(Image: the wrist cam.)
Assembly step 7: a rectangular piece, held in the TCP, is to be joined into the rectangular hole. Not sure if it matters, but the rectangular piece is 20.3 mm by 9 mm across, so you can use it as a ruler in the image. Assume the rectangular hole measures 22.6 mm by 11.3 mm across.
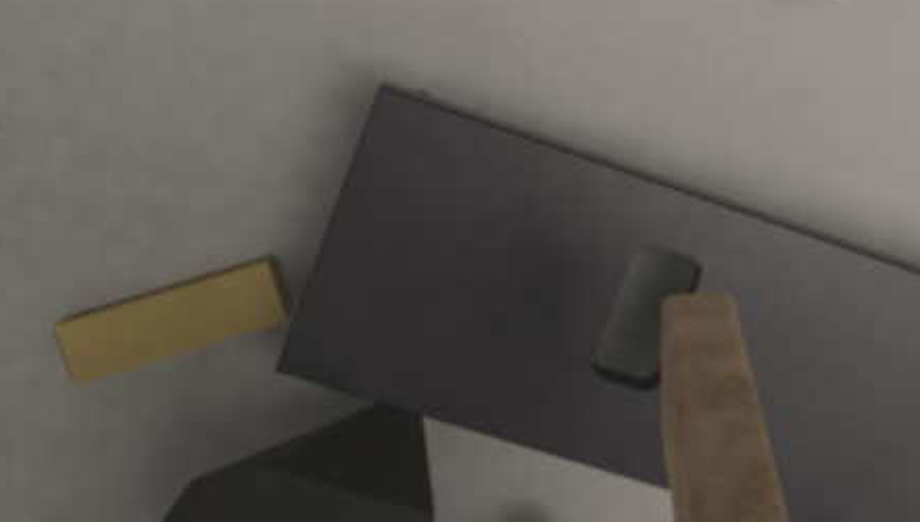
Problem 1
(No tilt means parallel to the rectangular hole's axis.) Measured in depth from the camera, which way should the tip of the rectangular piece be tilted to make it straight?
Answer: Away from the camera
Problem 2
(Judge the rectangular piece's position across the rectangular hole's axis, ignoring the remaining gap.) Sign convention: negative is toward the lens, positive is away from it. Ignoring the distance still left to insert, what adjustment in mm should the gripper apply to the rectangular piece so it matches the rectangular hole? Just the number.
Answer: 6.1
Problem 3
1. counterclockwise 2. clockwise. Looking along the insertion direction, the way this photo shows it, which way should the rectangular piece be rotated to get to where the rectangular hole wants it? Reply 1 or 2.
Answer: 2
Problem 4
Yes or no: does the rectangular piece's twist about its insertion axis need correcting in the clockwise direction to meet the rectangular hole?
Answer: Yes
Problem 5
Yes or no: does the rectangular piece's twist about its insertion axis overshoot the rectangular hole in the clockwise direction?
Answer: No
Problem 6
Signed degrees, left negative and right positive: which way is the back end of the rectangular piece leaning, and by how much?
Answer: -3°
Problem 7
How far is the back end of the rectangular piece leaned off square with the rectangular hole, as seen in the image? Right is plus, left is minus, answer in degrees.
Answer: -3°
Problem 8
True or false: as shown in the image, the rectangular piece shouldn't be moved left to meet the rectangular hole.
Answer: False
